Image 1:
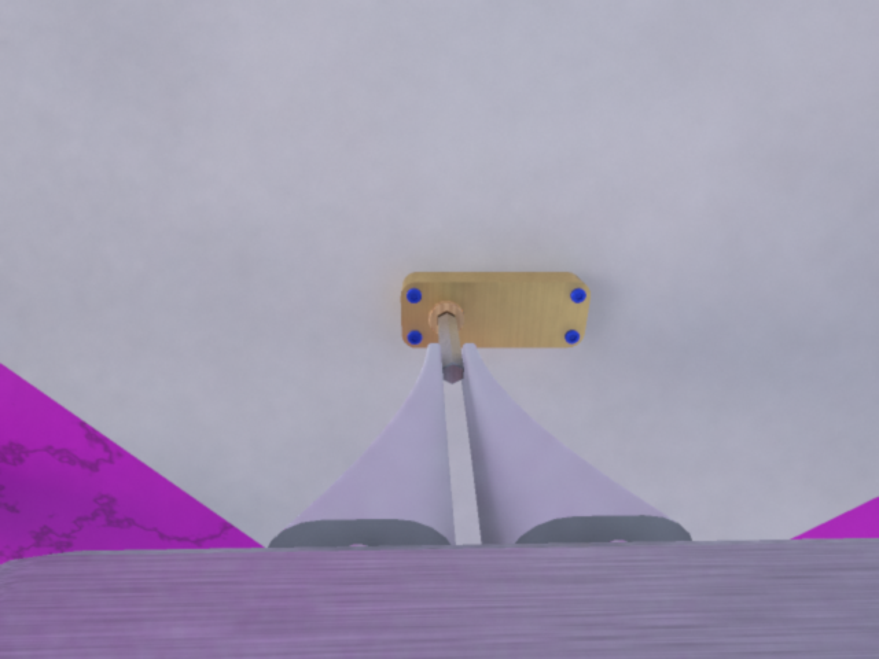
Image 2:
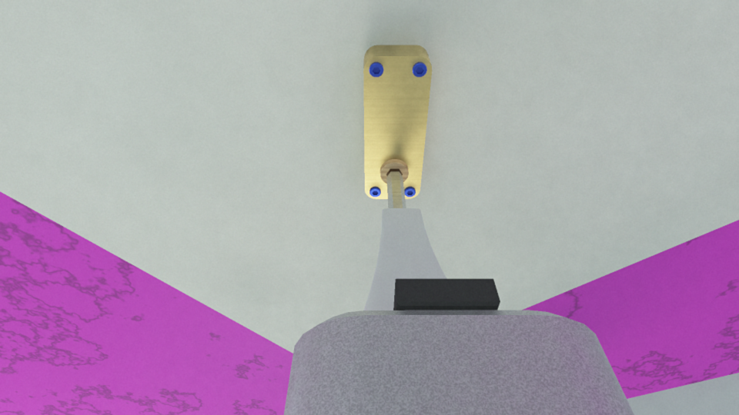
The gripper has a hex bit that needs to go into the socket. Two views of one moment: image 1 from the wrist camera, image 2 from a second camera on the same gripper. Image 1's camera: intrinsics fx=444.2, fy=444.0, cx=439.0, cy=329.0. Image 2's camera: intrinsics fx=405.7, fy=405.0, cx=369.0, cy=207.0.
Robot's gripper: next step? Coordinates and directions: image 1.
It's lined up and straight, so push it straight in.
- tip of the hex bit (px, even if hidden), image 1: (446, 322)
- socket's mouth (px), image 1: (446, 320)
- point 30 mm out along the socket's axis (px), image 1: (450, 354)
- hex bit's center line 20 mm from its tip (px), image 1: (449, 344)
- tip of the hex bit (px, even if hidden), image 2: (394, 176)
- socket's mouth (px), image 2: (394, 174)
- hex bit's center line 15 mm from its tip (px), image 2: (396, 195)
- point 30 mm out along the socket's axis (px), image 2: (397, 213)
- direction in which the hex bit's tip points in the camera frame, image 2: [0.00, -0.64, 0.77]
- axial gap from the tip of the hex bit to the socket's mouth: 2.0 mm
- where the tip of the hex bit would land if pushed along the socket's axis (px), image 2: (394, 174)
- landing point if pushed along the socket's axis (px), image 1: (446, 320)
